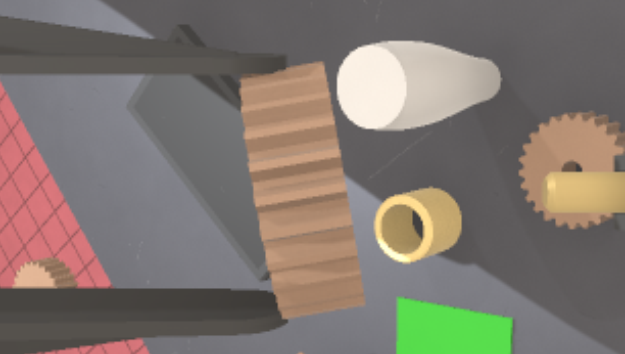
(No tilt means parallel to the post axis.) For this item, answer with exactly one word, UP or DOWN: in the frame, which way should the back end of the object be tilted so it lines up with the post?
UP
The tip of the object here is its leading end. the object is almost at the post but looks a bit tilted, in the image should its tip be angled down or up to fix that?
its tip should be angled down.
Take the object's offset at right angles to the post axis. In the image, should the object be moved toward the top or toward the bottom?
Bottom
